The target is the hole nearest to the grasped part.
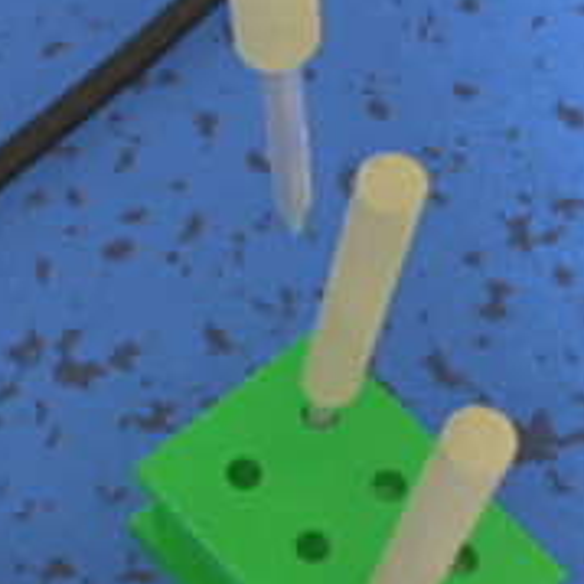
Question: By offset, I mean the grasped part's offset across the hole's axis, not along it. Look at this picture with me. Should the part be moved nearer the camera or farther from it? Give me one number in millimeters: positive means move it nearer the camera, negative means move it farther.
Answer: +2.3 mm
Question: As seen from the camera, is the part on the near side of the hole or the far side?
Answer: far
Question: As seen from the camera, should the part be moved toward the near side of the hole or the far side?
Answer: near
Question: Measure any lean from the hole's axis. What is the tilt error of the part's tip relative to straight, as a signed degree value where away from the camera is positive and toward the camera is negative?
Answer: -3°
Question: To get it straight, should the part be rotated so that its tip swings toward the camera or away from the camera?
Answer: Away from the camera
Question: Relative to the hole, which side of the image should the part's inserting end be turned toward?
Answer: Left
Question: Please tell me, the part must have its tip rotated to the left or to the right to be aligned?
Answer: To the left.
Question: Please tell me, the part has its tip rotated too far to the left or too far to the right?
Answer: Too far to the right.
